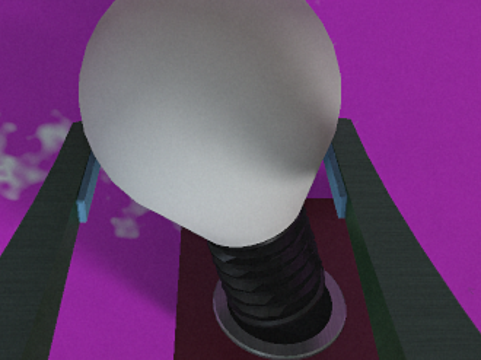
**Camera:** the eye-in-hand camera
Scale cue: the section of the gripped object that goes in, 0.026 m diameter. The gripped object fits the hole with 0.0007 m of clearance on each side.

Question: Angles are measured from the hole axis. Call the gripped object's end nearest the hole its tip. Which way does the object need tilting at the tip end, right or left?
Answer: Left
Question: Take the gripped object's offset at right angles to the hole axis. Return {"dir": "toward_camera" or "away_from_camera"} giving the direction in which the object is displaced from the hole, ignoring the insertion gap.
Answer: {"dir": "toward_camera"}
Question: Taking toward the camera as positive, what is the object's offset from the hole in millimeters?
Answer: 1.6 mm
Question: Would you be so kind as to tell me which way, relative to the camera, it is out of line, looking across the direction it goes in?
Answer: Toward the camera
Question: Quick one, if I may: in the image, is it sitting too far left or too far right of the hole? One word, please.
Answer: left
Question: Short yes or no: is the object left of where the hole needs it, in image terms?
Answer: Yes
